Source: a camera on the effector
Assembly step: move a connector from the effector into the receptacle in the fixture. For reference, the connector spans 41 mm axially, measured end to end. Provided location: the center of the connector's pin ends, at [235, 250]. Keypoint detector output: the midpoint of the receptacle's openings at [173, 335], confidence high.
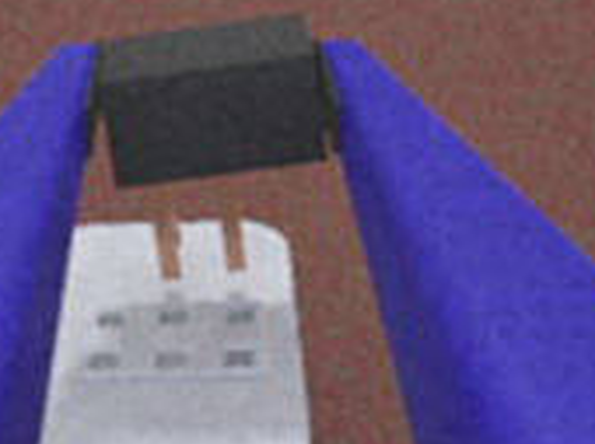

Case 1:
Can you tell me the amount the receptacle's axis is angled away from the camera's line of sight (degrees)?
53 degrees
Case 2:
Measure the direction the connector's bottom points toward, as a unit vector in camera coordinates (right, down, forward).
[0.14, 0.95, 0.29]
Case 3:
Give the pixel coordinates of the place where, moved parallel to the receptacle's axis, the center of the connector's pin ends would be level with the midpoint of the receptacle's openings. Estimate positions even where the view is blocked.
[236, 291]
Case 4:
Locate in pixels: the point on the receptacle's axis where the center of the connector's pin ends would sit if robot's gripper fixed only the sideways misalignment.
[171, 292]
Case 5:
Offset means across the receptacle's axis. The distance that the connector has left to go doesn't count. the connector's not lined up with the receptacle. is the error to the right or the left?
to the right
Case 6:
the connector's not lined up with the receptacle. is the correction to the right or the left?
to the left
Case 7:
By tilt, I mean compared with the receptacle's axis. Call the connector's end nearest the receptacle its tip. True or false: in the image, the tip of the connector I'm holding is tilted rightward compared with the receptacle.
True
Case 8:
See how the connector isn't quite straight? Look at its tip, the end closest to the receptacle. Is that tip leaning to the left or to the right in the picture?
Right
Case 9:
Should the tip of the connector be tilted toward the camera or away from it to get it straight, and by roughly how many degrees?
Away from the camera, 3°
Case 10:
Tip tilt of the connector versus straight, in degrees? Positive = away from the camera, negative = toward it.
-3°
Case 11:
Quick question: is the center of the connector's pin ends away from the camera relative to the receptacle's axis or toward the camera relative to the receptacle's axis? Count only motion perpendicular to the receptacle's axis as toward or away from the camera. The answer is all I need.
Away
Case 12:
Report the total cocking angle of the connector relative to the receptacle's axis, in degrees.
7 degrees
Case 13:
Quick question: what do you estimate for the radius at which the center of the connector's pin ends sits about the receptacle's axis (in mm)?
17.6 mm
